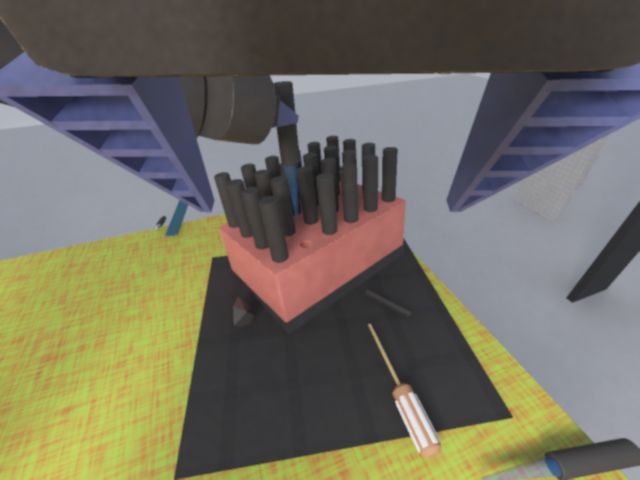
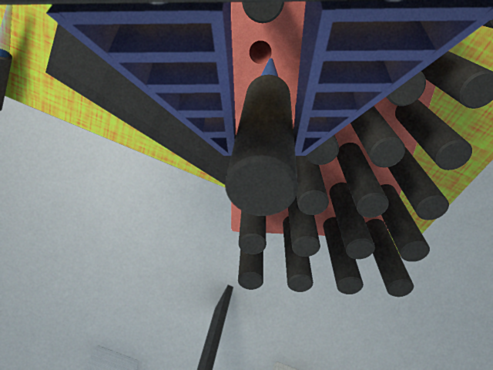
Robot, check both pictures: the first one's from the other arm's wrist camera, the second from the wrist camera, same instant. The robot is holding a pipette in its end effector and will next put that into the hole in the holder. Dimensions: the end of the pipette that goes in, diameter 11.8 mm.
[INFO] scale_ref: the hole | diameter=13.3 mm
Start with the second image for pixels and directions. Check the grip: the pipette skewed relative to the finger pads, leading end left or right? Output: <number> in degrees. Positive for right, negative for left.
3

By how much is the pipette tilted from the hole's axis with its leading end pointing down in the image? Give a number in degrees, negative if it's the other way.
-1

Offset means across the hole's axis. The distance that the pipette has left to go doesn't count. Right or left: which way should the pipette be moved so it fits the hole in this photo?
left

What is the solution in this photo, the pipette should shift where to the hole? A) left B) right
A

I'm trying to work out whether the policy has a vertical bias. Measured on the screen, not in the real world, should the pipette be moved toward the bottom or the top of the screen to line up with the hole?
Bottom

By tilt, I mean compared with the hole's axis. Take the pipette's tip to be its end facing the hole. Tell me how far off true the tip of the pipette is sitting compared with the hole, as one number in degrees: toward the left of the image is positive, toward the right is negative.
-2°

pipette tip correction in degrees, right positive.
-2
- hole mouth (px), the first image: [306, 244]
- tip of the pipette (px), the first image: [296, 216]
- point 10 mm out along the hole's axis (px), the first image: [305, 235]
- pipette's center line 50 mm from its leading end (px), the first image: [291, 166]
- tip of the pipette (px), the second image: [270, 60]
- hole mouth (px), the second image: [260, 52]
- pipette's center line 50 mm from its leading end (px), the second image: [268, 93]
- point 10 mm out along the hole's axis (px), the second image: [260, 56]
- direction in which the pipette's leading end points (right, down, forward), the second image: [0.08, -0.56, 0.83]
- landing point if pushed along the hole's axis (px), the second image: [269, 47]
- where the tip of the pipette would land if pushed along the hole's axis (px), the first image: [301, 243]
